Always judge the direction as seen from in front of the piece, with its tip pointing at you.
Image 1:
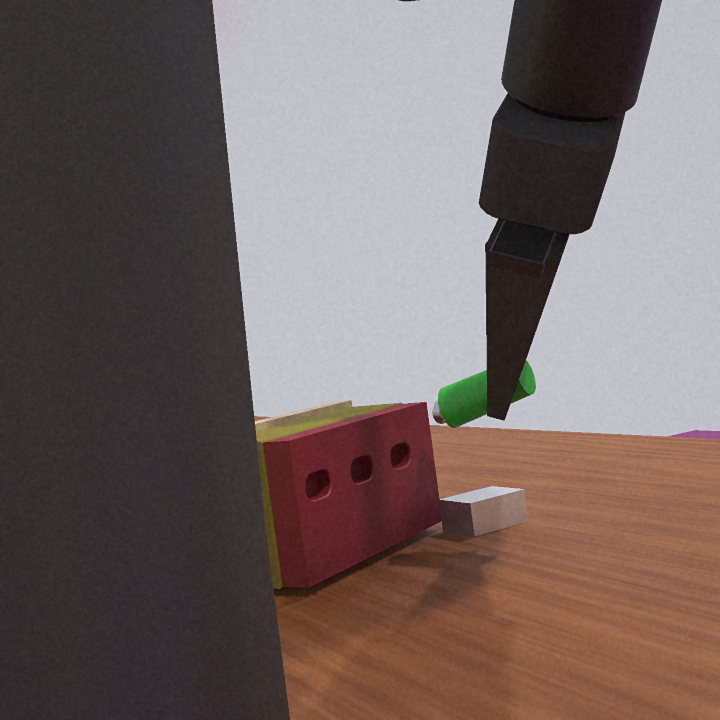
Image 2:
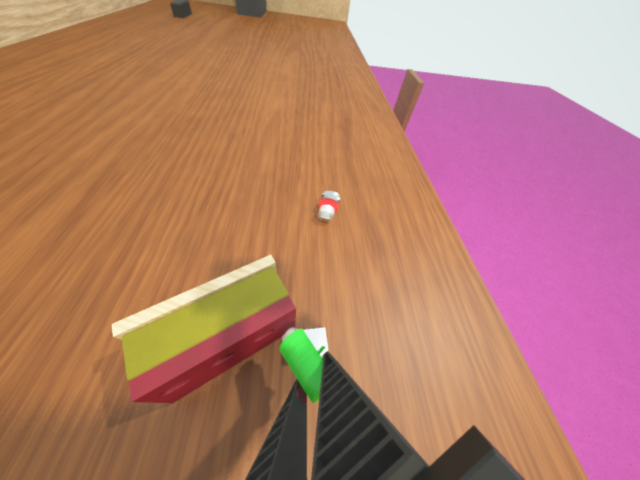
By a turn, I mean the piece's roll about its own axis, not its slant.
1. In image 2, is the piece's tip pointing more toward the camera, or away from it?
Away
